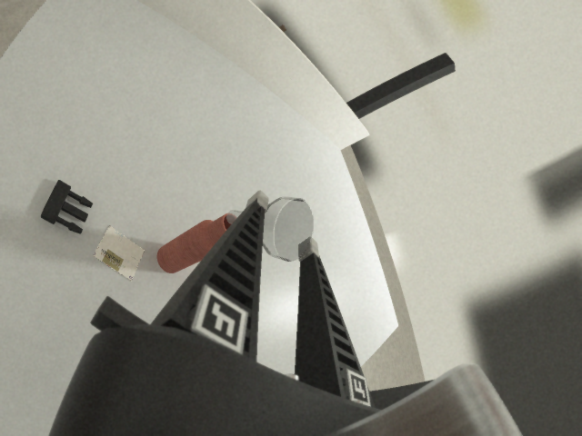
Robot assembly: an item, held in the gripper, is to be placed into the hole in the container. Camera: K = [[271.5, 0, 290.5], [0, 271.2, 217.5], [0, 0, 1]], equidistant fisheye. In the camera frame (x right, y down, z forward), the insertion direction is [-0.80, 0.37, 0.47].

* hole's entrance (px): (232, 225)
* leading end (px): (232, 216)
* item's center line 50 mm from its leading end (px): (280, 226)
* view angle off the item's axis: 39°
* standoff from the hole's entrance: 15.4 mm
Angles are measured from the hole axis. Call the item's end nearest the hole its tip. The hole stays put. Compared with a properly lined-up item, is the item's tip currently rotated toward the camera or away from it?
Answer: The tip is rotated 19° away from the camera.
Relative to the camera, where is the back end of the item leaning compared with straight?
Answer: Toward the camera
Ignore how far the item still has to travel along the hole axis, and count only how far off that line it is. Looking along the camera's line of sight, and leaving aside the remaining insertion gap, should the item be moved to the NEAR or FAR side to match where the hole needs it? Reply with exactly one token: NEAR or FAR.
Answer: FAR
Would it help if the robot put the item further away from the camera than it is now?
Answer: Yes
